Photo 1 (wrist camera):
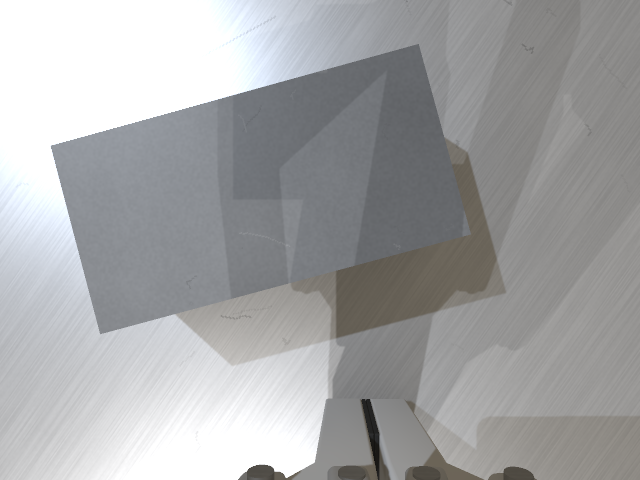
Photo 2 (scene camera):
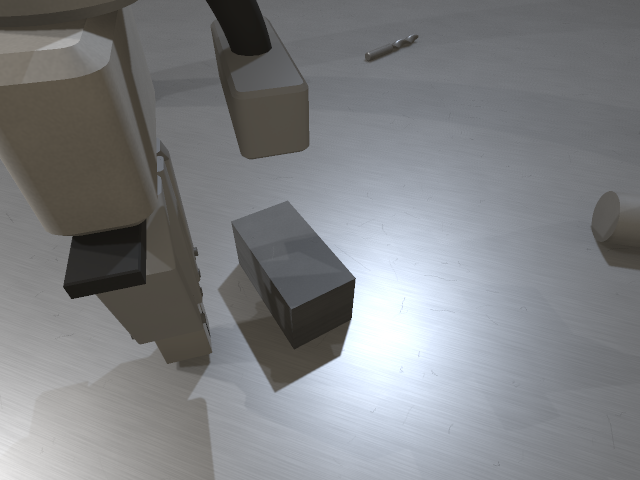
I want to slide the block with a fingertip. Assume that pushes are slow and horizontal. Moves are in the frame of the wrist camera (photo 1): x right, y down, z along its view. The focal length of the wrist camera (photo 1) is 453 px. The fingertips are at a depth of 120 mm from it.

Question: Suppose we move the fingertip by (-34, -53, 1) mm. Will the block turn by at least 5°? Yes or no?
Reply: Yes

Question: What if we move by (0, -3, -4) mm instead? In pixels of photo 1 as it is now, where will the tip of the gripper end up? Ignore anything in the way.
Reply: (367, 439)

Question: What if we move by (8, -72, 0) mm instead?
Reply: (395, 171)
